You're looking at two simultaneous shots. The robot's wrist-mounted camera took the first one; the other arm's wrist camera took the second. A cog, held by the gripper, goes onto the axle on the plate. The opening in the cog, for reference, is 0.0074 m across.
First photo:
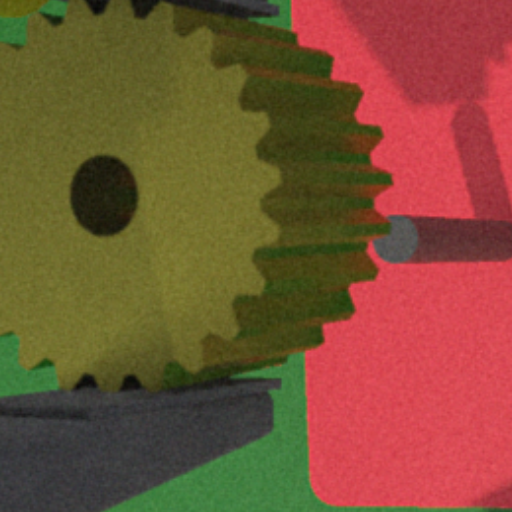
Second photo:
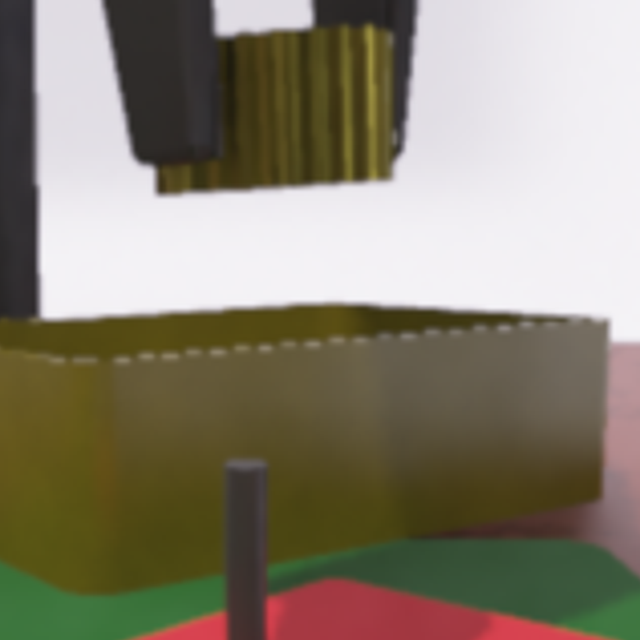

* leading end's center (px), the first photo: x=236, y=196
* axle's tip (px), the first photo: x=394, y=239
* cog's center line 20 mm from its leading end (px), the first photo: x=111, y=195
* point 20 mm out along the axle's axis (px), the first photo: x=322, y=237
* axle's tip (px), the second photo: x=245, y=464
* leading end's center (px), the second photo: x=273, y=189
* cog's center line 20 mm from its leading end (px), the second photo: x=268, y=52
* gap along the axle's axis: 42.4 mm
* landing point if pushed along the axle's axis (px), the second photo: x=273, y=462
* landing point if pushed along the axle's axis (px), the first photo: x=409, y=208
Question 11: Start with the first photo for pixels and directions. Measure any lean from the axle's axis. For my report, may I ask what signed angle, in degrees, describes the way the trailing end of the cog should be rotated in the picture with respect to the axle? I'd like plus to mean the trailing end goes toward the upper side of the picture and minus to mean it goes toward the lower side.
+2°
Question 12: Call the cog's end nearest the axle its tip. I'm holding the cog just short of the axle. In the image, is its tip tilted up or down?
Up
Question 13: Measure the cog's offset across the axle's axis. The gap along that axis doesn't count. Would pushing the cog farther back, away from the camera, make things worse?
No
